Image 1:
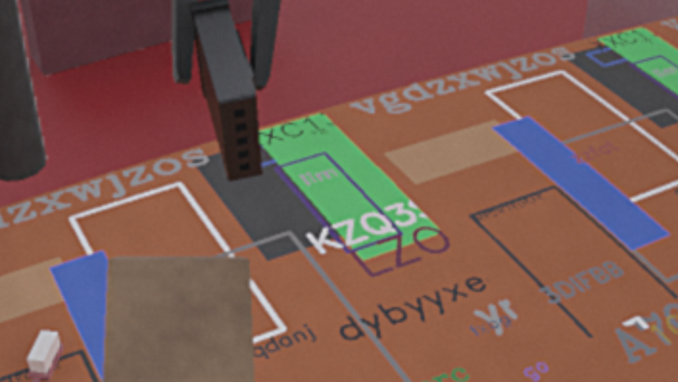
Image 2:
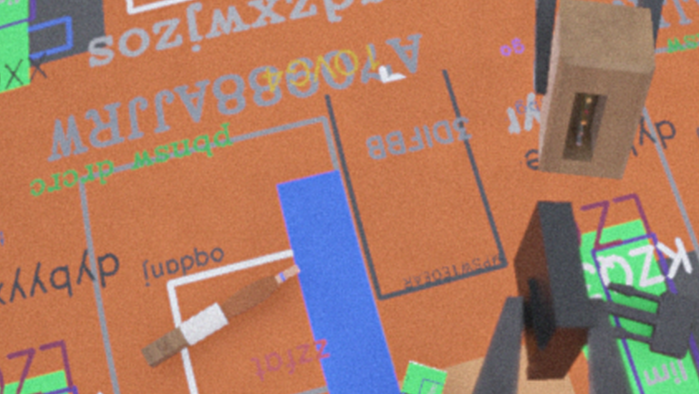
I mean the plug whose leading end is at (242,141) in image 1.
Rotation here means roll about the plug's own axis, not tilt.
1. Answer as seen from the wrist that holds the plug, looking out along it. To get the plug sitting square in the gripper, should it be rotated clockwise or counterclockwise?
Counterclockwise

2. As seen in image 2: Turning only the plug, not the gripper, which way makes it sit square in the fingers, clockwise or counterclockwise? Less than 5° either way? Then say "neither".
Counterclockwise

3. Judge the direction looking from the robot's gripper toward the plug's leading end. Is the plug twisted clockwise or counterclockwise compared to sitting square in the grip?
Clockwise
